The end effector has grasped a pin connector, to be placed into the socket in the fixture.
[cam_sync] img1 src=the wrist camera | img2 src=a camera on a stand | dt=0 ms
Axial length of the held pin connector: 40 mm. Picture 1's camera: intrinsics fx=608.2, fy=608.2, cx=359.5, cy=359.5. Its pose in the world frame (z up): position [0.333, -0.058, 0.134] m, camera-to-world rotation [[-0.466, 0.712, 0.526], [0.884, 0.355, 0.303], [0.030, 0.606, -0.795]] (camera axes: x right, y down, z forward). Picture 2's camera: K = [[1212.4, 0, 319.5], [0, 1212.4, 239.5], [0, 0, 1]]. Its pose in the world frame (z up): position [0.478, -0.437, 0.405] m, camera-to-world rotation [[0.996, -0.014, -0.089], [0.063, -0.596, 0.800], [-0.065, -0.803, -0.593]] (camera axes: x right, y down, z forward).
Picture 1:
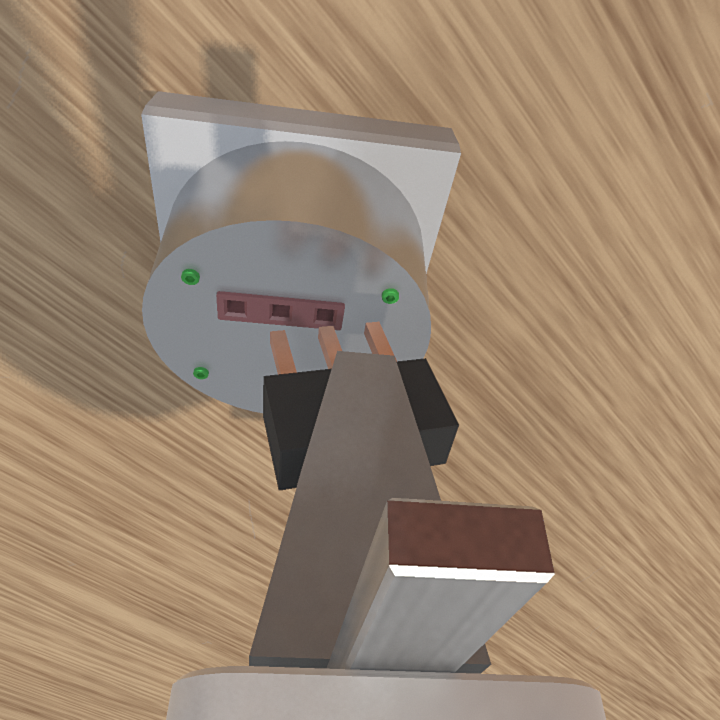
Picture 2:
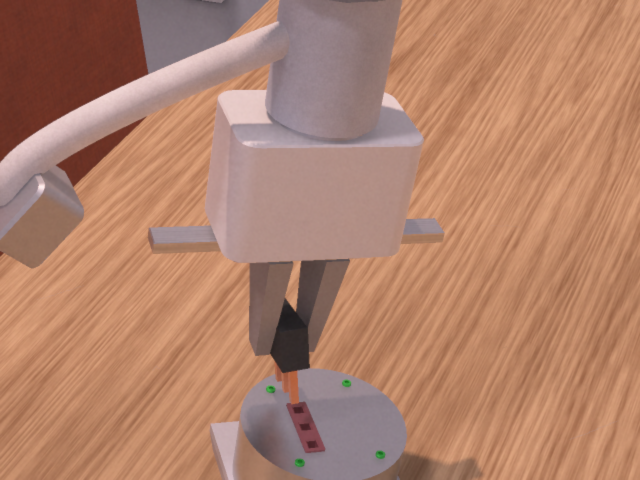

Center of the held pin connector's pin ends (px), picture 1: (325, 331)
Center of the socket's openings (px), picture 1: (280, 312)
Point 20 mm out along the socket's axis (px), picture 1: (274, 370)
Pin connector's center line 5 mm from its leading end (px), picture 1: (330, 345)
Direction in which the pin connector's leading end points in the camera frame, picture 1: [-0.27, -0.68, 0.68]
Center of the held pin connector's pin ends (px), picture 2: (287, 390)
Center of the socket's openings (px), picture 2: (305, 425)
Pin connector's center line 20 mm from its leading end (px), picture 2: (284, 352)
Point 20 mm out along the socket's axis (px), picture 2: (311, 393)
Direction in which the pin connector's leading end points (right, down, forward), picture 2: [0.04, 0.93, 0.35]
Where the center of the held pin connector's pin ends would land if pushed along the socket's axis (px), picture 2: (283, 410)
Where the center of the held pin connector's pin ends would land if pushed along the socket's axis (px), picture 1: (327, 296)

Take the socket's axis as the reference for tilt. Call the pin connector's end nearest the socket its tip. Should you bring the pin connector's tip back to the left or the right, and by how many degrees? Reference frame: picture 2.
The left, 12°

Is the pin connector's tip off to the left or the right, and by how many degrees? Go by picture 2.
The right, 12°

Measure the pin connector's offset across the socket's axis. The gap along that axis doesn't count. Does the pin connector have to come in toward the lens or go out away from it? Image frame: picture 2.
in

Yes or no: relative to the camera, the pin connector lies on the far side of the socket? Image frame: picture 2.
Yes

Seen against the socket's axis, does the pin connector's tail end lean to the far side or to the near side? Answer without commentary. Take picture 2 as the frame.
Far side

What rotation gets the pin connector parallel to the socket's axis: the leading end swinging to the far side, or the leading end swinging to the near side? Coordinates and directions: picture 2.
Far side

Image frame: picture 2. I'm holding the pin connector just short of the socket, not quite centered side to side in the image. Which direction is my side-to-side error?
Leftward.

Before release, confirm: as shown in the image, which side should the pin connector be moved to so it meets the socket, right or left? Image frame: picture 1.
Left

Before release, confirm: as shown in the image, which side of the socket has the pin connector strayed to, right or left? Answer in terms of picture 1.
Right
